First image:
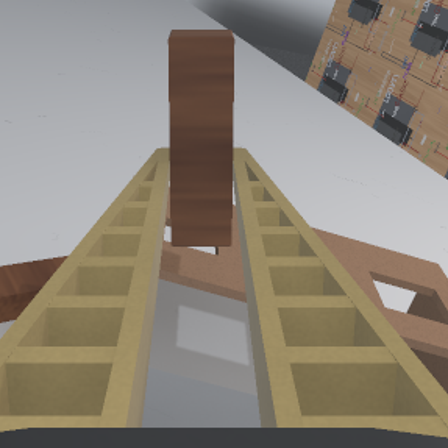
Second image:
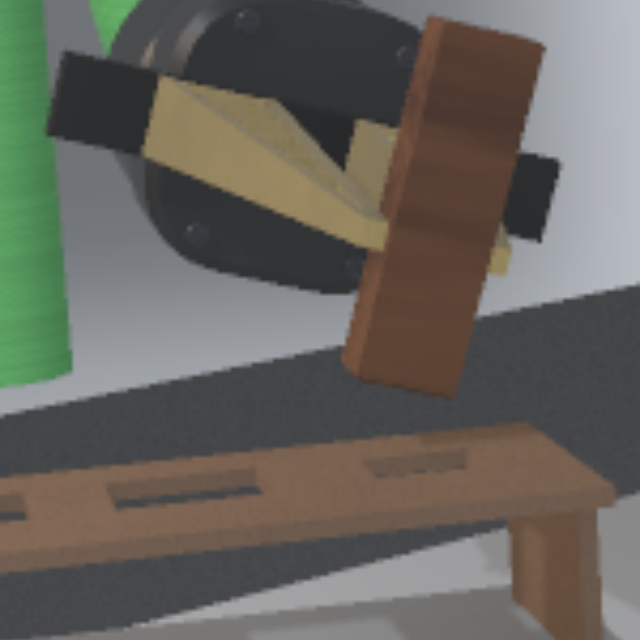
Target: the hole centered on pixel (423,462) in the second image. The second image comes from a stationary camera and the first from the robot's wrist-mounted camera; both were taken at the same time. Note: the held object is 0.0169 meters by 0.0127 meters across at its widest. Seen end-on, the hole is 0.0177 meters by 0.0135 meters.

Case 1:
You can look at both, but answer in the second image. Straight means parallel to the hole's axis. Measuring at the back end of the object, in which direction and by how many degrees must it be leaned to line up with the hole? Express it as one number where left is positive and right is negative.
+18°
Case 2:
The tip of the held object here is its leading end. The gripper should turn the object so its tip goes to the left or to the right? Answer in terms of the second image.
So the tip goes to the right.
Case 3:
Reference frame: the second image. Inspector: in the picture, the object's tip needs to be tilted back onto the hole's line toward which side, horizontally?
Right
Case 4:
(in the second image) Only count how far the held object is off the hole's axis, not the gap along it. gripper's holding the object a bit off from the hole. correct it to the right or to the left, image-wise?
to the right
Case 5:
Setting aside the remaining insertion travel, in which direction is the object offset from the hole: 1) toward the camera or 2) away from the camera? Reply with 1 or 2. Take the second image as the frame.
2
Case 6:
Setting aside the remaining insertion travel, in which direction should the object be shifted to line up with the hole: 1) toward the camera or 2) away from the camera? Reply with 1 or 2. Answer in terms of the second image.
1
